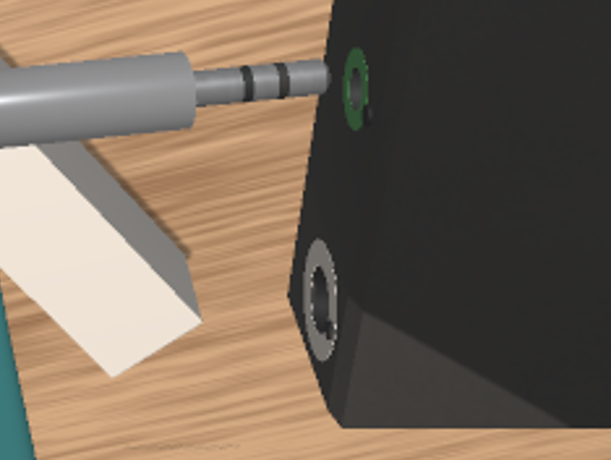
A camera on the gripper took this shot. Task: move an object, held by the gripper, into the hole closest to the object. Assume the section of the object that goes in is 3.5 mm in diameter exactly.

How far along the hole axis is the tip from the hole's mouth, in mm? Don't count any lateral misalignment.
2.2 mm
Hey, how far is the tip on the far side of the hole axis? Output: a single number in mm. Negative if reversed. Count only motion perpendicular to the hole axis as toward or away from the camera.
2.4
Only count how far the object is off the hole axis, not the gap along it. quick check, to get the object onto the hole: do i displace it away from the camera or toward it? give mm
toward the camera, 2.4 mm
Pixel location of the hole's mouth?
(355, 89)
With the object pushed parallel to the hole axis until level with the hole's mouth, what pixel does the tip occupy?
(348, 76)
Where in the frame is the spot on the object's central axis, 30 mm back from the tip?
(20, 106)
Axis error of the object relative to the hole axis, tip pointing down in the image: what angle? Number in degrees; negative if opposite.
-6
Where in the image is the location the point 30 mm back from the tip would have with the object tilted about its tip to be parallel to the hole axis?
(14, 76)
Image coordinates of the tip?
(325, 76)
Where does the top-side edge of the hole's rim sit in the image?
(355, 67)
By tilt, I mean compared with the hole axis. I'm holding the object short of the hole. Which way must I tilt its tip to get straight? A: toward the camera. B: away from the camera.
A
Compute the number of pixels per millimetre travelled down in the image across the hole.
10.5
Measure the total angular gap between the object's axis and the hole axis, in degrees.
8°
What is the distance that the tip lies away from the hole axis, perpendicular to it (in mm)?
2.7 mm
